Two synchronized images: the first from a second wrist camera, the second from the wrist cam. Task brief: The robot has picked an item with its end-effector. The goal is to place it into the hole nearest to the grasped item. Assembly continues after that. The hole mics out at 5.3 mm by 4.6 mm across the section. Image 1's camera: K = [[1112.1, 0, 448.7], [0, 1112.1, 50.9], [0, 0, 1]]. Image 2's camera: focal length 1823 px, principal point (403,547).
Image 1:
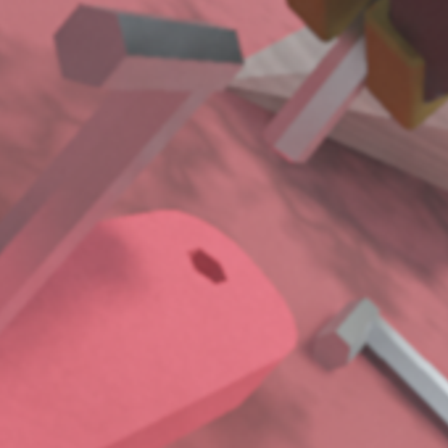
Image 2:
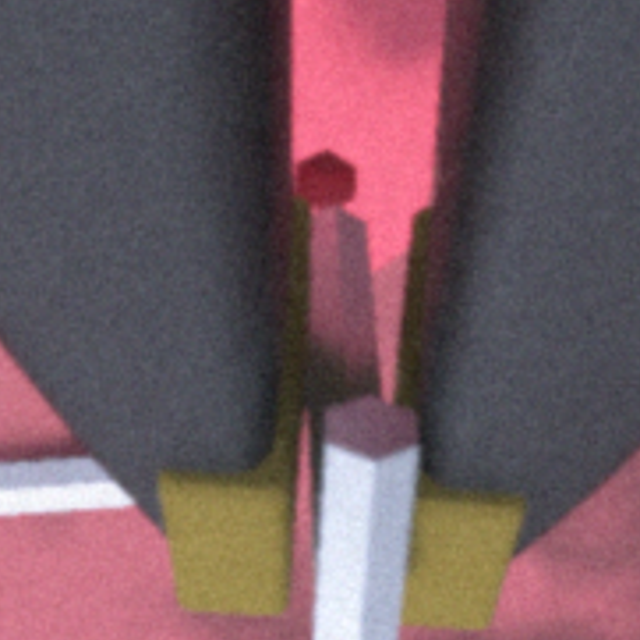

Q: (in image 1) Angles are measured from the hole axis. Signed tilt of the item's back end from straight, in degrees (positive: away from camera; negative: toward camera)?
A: +6°

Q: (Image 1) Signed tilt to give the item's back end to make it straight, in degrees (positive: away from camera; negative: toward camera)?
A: -6°

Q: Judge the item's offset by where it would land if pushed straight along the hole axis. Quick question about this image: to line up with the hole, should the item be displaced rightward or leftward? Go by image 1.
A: It should be displaced rightward.

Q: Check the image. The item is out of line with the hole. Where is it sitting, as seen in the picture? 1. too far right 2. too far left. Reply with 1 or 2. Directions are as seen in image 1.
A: 2

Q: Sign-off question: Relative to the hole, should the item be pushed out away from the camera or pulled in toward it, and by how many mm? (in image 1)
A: Out away from the camera, 4.3 mm

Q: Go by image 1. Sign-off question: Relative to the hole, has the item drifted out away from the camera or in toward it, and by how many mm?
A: In toward the camera, 4.3 mm

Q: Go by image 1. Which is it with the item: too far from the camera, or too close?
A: Too close to the camera, 4.3 mm.

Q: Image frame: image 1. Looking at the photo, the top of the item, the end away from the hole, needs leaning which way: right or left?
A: right
